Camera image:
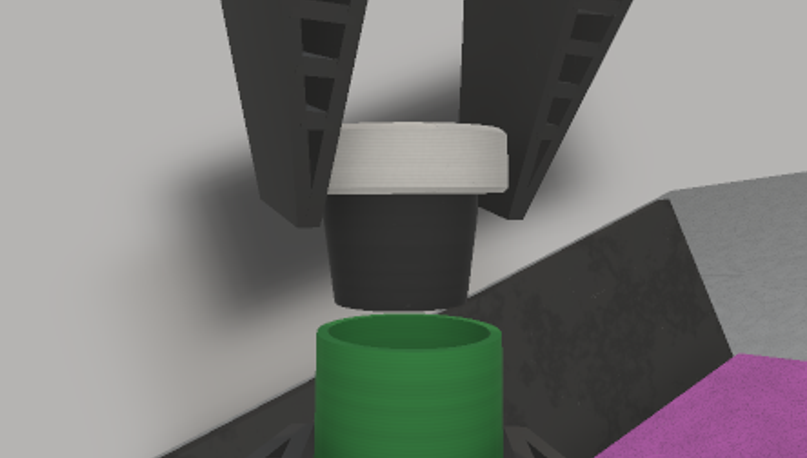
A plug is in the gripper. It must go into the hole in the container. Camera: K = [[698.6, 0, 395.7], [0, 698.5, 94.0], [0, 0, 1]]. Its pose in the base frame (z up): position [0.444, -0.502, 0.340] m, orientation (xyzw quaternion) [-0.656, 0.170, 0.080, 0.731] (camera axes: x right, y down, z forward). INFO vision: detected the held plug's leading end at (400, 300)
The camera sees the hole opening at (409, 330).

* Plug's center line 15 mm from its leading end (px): (400, 213)
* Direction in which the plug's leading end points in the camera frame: [0.01, 0.99, -0.13]
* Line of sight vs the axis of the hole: 79°
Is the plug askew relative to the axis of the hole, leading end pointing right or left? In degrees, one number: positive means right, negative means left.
1
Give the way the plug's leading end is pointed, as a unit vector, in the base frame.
[-0.35, -0.01, -0.94]
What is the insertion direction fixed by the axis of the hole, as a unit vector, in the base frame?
[-0.36, 0.00, -0.93]
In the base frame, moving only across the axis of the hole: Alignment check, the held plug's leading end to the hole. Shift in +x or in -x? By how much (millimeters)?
1.1 mm +x
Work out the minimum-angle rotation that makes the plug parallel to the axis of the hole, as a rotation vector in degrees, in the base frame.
[0, 1, 0]
